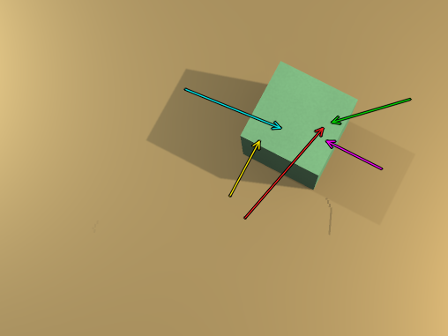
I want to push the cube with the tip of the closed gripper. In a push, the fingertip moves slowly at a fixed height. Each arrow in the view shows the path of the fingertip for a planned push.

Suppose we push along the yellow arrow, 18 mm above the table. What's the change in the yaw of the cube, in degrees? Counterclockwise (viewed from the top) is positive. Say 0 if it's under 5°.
-17
